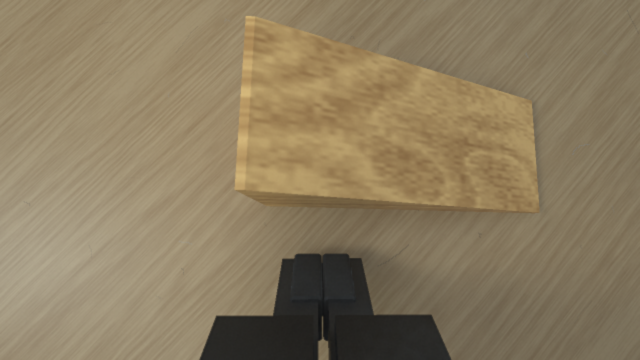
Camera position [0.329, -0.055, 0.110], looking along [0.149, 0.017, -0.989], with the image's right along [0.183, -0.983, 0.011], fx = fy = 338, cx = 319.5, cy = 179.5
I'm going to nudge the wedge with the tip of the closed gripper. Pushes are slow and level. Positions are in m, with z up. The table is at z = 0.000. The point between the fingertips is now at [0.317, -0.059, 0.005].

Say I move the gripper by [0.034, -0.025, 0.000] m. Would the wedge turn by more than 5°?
Yes

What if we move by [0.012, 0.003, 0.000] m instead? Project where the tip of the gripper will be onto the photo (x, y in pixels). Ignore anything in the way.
[318, 230]

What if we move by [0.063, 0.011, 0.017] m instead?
[324, 47]
